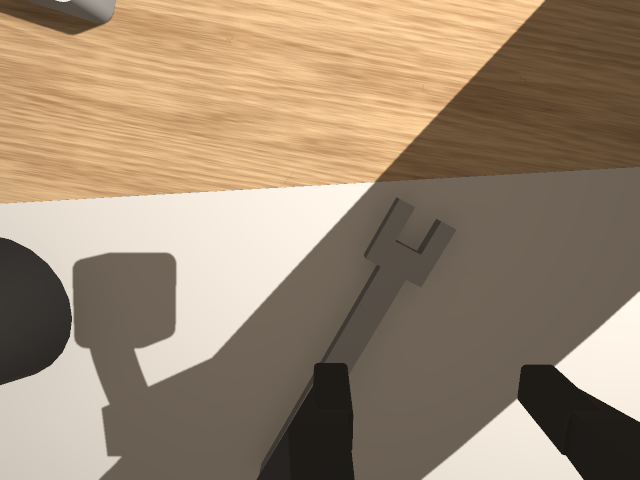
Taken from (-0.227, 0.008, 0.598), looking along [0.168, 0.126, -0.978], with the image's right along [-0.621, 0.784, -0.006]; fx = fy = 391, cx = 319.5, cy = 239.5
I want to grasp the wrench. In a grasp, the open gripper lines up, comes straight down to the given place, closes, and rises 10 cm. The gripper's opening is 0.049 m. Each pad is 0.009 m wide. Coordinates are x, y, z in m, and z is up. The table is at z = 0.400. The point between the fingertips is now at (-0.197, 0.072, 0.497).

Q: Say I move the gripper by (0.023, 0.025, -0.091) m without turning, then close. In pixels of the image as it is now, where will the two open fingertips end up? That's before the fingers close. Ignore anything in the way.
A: (345, 341) and (437, 341)

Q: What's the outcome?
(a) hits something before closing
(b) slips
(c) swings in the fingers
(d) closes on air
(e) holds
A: a
